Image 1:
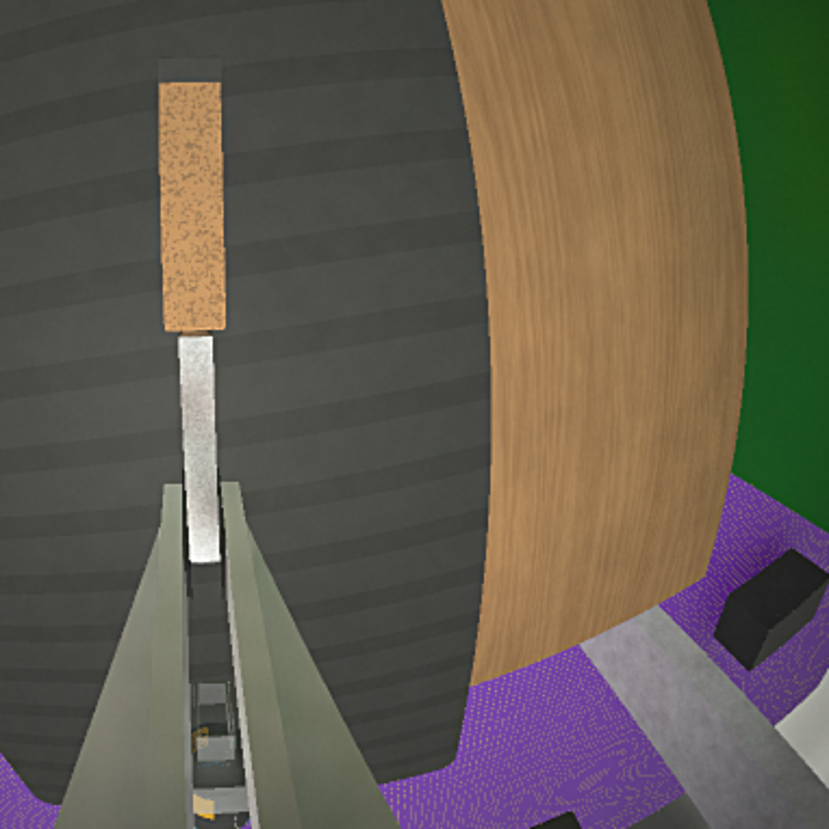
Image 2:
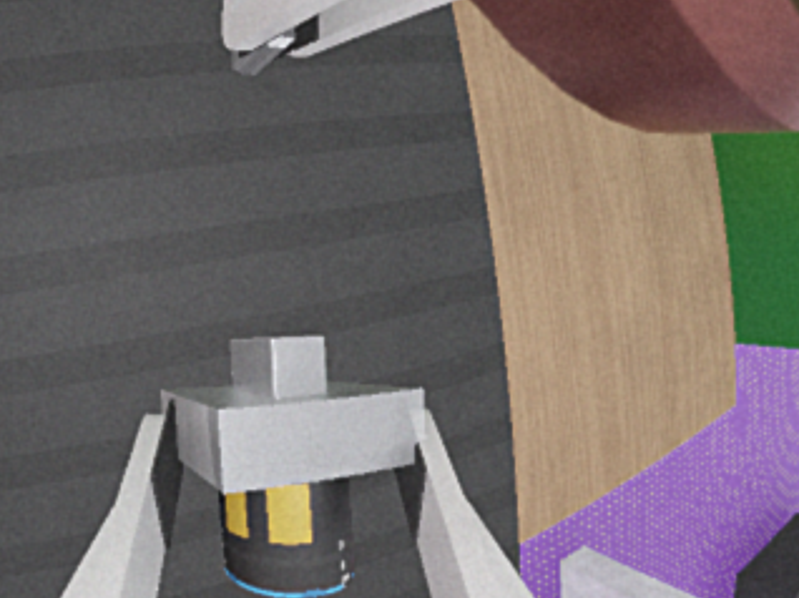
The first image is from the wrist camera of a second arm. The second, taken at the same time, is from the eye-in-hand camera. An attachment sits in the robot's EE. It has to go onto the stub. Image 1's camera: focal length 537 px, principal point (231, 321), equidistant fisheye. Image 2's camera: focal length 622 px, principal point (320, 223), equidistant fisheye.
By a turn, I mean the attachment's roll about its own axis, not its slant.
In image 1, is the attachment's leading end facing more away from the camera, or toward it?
Toward

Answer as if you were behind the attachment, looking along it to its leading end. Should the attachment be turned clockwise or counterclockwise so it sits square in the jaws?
Counterclockwise
